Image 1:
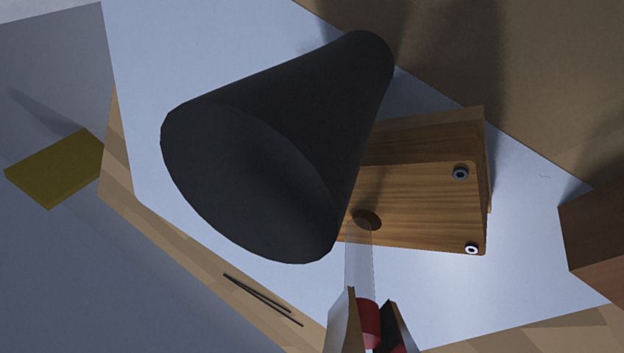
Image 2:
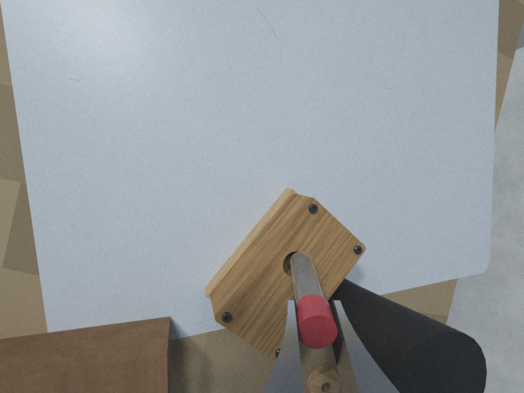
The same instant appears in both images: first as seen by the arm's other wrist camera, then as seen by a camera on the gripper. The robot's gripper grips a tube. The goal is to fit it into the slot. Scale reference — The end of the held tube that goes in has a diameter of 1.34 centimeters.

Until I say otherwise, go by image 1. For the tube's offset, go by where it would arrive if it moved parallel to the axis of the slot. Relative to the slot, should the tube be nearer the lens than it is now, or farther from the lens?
Nearer
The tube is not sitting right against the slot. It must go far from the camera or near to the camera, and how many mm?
Near to the camera, by 2.5 mm.
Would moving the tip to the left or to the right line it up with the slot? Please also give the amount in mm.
3.1 mm right
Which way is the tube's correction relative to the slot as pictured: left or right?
Right
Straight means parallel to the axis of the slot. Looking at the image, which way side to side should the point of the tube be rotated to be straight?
Right
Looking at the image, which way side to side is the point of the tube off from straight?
Left
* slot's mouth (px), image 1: (366, 220)
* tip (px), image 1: (358, 225)
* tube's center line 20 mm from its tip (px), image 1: (358, 256)
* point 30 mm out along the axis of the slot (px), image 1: (347, 265)
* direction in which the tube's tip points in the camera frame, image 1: [0.11, -0.64, 0.76]
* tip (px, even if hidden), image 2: (300, 260)
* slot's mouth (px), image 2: (295, 264)
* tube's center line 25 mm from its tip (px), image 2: (306, 284)
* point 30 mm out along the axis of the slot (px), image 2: (317, 283)
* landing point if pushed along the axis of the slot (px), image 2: (298, 258)
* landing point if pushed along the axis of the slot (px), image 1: (360, 220)
